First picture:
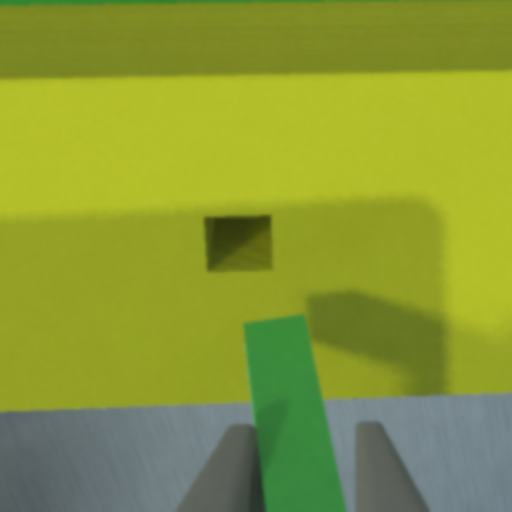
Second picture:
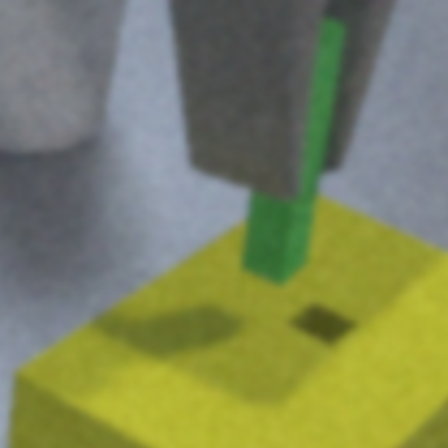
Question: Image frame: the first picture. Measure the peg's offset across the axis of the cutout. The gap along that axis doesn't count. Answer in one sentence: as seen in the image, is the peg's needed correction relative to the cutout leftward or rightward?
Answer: Its needed correction is leftward.

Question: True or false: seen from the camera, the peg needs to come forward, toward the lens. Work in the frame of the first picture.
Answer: True

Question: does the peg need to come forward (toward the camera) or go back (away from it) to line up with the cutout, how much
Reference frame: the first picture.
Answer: forward, 8 mm

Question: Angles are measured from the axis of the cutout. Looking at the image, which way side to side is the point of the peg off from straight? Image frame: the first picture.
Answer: Left

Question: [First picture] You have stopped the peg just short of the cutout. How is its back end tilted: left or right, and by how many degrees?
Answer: Right, 8°
